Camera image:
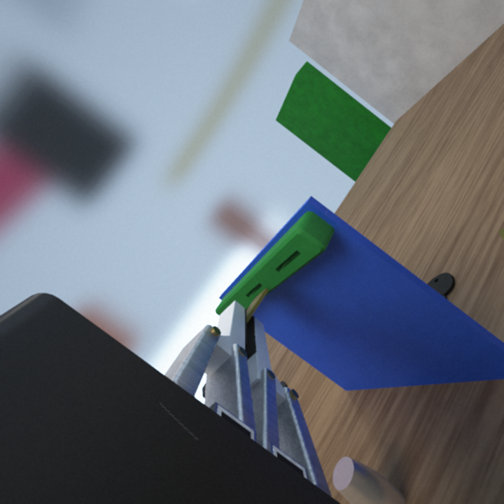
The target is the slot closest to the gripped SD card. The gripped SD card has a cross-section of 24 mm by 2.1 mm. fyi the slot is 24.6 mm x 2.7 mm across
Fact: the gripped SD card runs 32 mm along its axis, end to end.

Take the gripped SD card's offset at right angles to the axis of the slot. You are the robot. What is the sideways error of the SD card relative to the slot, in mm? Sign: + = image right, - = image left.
+5 mm
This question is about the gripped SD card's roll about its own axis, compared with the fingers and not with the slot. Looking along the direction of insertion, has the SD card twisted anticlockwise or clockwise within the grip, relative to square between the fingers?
anticlockwise
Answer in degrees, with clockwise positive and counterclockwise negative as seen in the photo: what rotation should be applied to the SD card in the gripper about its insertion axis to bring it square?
+14°
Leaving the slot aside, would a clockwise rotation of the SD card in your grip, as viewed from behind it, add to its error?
No
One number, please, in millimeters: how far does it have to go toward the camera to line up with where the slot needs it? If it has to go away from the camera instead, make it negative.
-2 mm
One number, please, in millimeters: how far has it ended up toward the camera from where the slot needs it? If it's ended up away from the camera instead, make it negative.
+2 mm
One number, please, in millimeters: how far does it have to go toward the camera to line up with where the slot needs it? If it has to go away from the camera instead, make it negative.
-2 mm
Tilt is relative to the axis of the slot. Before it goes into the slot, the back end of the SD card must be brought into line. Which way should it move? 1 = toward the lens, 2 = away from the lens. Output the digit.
1
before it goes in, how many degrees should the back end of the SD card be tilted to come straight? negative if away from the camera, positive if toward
+3°
